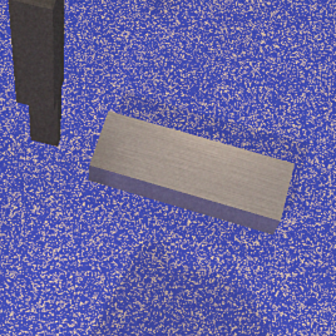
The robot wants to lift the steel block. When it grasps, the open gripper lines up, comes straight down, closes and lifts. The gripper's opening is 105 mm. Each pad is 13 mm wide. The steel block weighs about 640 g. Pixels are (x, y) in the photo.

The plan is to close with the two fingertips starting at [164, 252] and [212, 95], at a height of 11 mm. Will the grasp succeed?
Yes.
